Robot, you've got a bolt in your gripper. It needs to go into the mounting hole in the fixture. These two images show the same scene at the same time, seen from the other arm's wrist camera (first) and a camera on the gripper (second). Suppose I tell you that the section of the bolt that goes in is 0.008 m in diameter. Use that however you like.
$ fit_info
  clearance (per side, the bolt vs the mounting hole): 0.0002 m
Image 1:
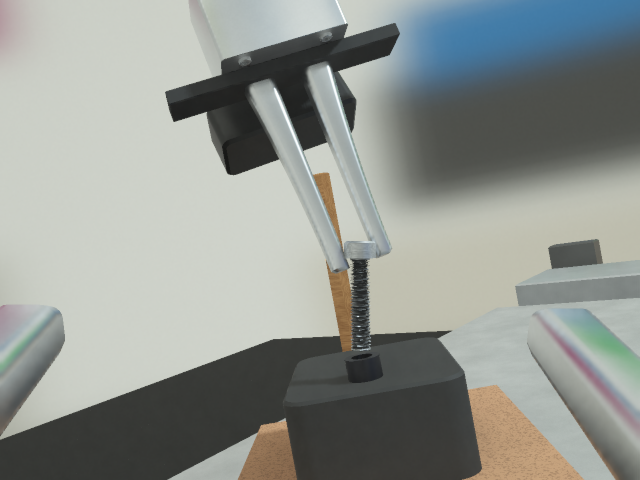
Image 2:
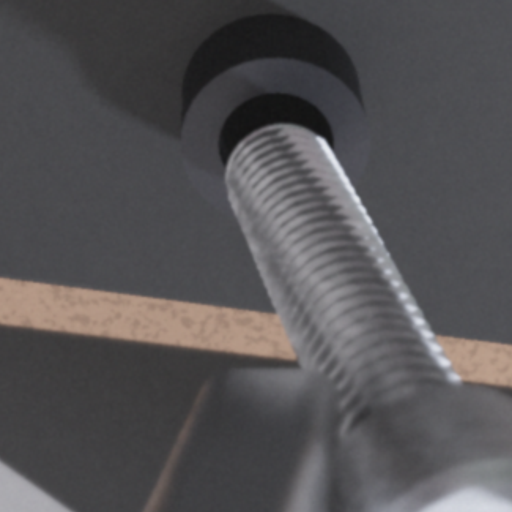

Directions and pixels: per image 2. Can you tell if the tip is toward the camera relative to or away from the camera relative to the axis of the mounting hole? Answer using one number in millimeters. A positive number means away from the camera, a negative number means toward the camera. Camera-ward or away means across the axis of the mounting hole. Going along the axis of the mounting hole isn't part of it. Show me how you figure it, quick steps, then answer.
Image 2: tip at [278, 171], mounting hole at [276, 145]
Image 1: tip at [360, 349], mounting hole at [361, 356]
Let g be the gap along the axis, d the offset away from image 2's camera, and s the offset to the right in image 2
s ≈ -0.1 mm
In image 2 it looks 1.8 mm out along the axis: 0.45 g + 0.89 d = 1.8
In image 1 it looks 2.6 mm out along the axis: 0.98 g - 0.2 d + 0.05 s = 2.6
Solving: g = 2.8 mm, d = 0.6 mm
Answer: 0.6
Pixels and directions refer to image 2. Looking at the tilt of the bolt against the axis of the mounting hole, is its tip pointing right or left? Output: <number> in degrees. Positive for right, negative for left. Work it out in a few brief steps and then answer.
Tip at [278, 171]
30 mm back along its center line: [400, 420]
If it were straight, that would be at [303, 432]
The difference has a component of 98.5 px right
At about 18.69 px/mm, that's 98.5 / 18.69 = 5.3 mm
Its back end leans asin(5.3 / 30) = 10° that way, so its tip points left
Answer: -10
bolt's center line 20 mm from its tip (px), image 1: [360, 298]
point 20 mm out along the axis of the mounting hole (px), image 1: [352, 306]
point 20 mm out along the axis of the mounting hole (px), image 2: [290, 292]
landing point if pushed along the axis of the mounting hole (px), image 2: [276, 153]
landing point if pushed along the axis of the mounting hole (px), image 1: [362, 356]
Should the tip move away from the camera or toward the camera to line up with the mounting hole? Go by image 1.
away
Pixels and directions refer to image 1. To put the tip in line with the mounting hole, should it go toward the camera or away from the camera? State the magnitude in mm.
0.7 mm away
